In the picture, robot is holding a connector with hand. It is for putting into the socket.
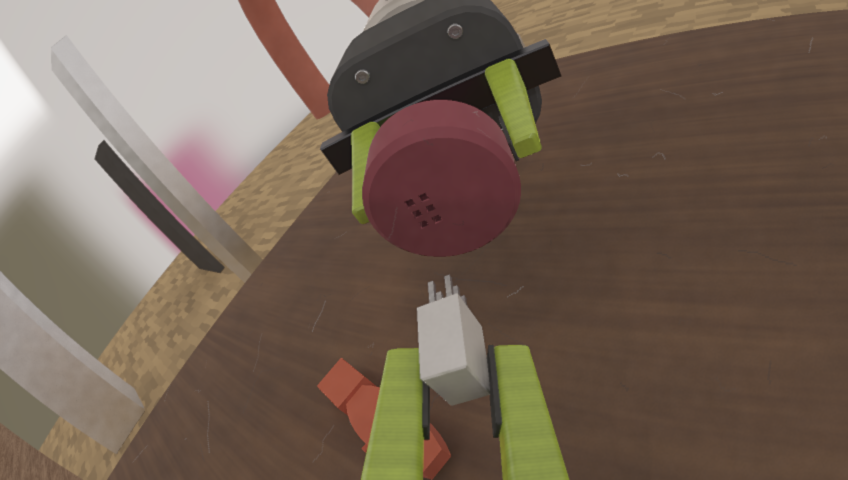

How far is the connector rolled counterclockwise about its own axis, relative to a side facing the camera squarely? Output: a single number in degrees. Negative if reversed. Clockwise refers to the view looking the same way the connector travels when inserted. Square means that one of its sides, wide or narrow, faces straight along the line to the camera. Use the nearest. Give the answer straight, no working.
21
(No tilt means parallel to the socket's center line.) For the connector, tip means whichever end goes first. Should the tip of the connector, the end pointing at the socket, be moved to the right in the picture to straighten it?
Yes
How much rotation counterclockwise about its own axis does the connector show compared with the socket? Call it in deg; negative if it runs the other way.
0
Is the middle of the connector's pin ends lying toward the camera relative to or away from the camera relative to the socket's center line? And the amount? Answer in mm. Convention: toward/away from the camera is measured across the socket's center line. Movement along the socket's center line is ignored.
away, 2.1 mm
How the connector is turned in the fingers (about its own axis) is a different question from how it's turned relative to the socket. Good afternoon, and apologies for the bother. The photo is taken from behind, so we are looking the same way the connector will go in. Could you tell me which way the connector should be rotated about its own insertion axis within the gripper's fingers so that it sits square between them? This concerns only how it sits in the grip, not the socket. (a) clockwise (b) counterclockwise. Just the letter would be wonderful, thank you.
a
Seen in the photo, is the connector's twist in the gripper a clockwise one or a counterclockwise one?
It's a counterclockwise twist.
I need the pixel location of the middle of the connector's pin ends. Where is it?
(447, 290)
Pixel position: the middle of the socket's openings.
(423, 211)
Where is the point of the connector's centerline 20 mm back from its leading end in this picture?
(457, 379)
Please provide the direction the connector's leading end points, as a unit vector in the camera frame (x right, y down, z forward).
[-0.05, -0.66, 0.75]
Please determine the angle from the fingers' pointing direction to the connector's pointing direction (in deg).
4 degrees
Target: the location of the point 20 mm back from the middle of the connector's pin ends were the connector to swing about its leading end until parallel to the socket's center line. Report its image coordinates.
(453, 378)
